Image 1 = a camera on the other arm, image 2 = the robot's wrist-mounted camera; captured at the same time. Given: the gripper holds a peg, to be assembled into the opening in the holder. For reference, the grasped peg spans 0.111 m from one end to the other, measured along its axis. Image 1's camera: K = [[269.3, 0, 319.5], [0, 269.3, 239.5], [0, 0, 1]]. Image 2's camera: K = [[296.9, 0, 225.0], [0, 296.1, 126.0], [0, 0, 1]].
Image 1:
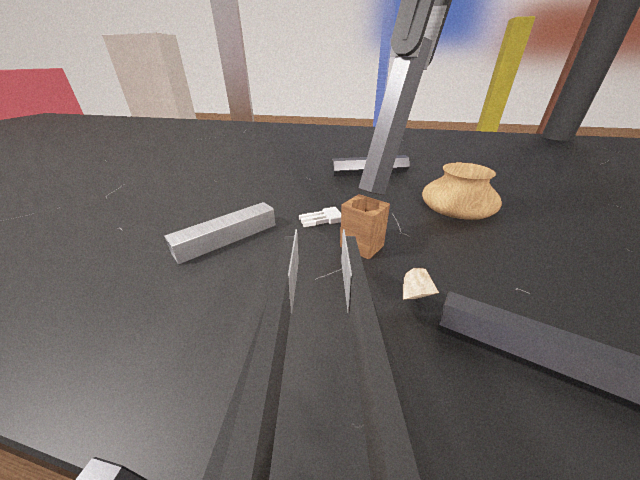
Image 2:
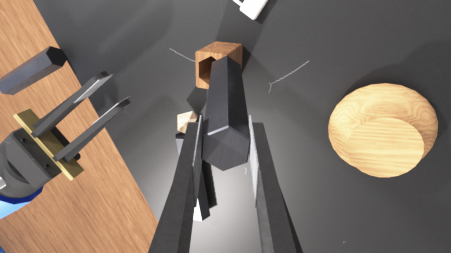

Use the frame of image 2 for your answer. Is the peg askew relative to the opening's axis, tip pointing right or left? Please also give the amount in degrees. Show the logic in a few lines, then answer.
Tip at [225, 71]
50 mm back along its center line: [225, 96]
If it were straight, that would be at [199, 92]
The difference has a component of 24.8 px right
At about 1.47 px/mm, that's 24.8 / 1.47 = 16.9 mm
Its tail end leans asin(16.9 / 50) = 20° that way, so its tip points left
Final answer: 20 degrees left
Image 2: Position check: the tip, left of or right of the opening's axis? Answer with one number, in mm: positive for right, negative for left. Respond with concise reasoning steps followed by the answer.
Tip at [225, 71], opening at [211, 71]
Gap along the axis ≈ 5.7 mm
Pushed straight in, it lands at [227, 69]
Its miss has a component of 16.9 px right
Scale that way ≈ 1.17 px/mm
Offset = 16.9 / 1.17 = 14.4 mm
Final answer: 14.4
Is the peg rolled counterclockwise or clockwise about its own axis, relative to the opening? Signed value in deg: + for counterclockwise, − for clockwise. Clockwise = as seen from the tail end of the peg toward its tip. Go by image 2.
-4
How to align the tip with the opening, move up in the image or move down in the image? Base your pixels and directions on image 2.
Down
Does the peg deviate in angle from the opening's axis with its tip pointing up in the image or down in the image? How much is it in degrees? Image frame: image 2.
2 degrees up
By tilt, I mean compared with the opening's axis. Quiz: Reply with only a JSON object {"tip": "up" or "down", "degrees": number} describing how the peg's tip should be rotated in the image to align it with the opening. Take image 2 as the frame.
{"tip": "down", "degrees": 2}
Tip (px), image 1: [371, 191]
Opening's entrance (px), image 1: [365, 204]
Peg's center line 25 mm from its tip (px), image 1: [380, 161]
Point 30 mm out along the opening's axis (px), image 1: [369, 169]
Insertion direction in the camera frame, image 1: [0.01, 0.83, 0.56]
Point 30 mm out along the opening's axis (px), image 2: [195, 82]
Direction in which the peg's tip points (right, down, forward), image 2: [0.00, -0.49, 0.87]
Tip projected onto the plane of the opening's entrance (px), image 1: [370, 197]
